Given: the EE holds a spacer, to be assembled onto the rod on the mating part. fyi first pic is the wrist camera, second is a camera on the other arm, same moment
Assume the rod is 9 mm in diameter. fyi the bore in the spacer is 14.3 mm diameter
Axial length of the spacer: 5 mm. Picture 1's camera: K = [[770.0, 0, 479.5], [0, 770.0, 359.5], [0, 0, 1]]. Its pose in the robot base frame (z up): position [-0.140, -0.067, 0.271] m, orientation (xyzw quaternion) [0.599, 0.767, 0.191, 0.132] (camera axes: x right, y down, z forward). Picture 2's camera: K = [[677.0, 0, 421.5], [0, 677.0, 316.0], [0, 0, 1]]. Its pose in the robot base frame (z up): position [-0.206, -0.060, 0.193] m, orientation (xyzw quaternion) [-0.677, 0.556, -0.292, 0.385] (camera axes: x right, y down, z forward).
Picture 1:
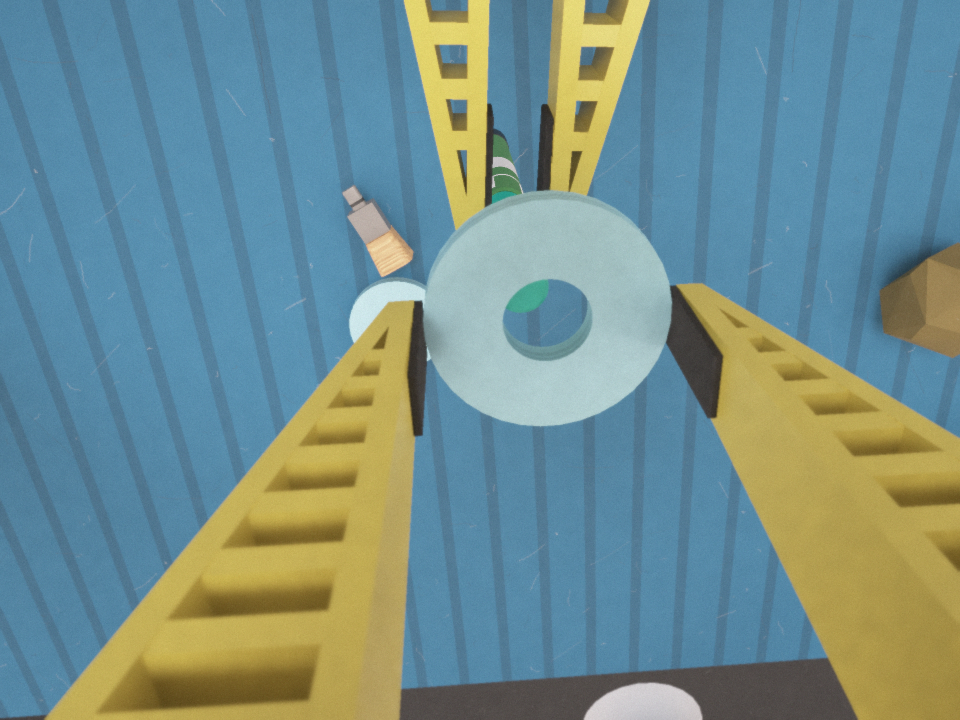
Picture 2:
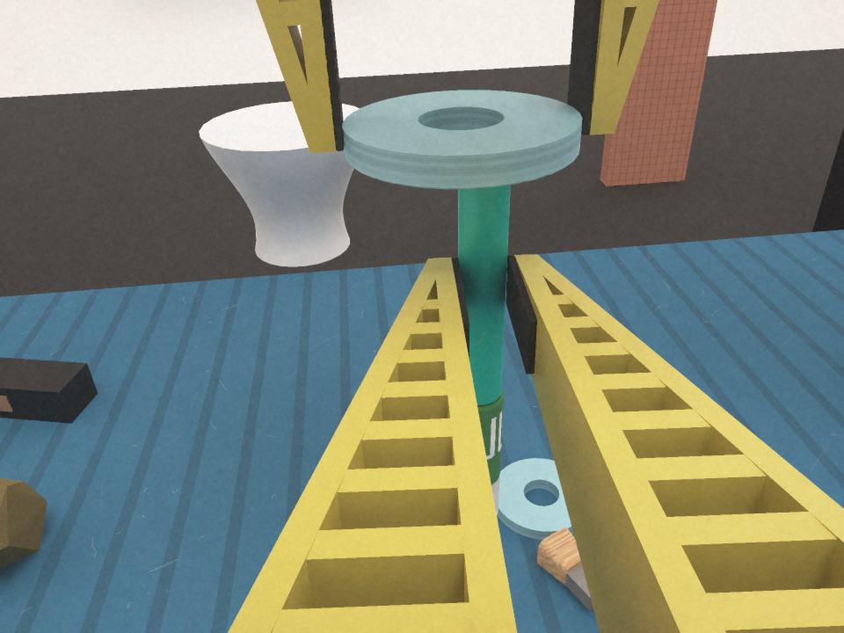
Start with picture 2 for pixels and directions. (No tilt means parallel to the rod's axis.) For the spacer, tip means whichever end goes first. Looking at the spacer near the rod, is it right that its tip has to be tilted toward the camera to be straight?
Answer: No

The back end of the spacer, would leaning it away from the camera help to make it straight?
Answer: No

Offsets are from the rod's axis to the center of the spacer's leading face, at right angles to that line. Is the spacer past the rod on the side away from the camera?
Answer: Yes

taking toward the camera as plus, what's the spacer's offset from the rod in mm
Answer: -2.6 mm

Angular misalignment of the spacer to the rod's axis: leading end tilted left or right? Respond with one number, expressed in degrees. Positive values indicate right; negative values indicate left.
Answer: 0.7
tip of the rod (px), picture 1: (521, 288)
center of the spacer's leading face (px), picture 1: (544, 308)
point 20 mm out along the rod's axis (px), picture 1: (532, 337)
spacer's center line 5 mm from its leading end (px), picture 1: (547, 320)
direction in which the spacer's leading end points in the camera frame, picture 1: [-0.03, -0.47, 0.88]
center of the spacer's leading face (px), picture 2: (461, 148)
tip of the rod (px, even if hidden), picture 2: (484, 160)
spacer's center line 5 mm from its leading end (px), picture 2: (461, 118)
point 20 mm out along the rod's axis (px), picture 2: (487, 32)
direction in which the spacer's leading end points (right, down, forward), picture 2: [0.04, 0.85, 0.52]
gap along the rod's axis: 1.1 mm
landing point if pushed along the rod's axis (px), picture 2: (461, 154)
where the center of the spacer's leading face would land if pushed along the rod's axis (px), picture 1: (543, 305)
